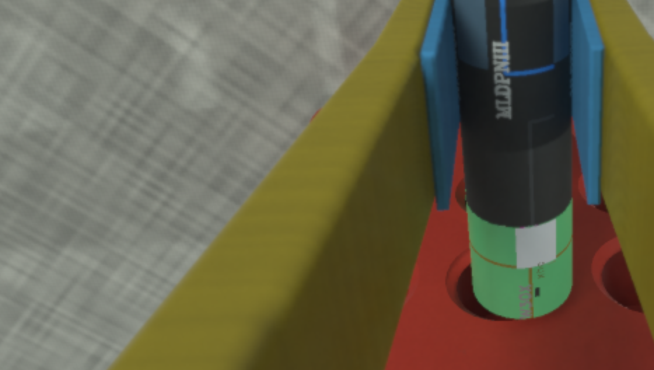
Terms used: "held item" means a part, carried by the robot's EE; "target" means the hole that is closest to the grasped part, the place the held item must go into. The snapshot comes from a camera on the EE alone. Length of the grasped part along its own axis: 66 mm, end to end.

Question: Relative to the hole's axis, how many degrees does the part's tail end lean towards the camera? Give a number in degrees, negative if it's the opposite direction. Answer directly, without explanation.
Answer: 0.0
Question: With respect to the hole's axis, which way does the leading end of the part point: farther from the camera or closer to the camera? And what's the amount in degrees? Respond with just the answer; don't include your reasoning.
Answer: 0.0°
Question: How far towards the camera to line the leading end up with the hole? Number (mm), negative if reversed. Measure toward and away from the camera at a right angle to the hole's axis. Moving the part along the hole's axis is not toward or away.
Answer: -4
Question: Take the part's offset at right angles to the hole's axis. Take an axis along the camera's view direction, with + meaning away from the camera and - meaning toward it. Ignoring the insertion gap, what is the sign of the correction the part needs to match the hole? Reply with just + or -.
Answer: +
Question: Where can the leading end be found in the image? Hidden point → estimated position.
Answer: x=522, y=283
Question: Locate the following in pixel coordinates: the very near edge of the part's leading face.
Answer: x=524, y=320
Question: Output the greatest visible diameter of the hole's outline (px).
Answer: 99
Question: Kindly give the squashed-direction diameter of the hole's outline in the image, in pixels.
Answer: 69
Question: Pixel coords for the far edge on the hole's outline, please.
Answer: x=504, y=243
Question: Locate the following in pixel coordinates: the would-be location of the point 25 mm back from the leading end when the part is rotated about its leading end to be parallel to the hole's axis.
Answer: x=518, y=169
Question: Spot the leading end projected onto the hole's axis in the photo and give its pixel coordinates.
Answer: x=505, y=269
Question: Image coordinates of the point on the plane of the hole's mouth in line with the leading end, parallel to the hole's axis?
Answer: x=522, y=289
